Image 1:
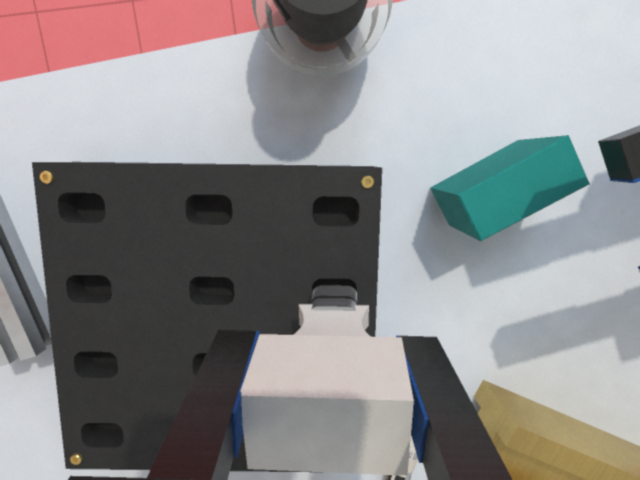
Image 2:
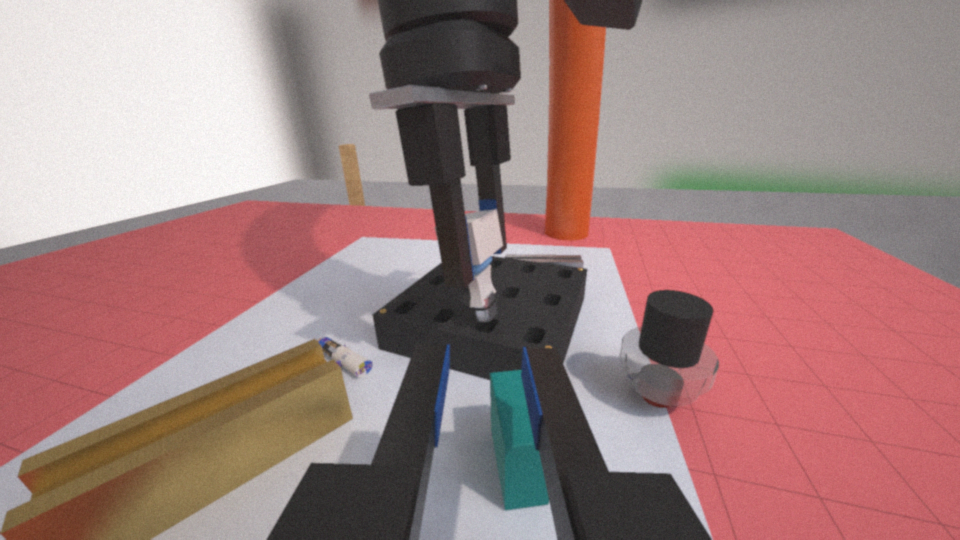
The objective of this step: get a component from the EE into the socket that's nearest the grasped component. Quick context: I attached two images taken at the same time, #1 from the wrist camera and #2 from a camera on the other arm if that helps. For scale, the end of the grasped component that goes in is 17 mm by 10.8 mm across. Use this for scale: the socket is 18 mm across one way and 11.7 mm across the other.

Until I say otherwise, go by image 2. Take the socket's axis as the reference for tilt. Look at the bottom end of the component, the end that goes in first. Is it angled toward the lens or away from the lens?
toward
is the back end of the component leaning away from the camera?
yes
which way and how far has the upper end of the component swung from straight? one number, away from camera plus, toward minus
+8°
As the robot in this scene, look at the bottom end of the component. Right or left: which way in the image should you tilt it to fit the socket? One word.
left
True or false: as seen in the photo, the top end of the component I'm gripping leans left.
True
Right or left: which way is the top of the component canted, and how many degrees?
Left, 9 degrees
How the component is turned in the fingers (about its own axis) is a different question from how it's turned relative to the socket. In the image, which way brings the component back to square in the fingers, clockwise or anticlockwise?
clockwise
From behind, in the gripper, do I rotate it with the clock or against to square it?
with
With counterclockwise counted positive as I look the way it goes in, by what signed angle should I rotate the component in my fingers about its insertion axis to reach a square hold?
-3°
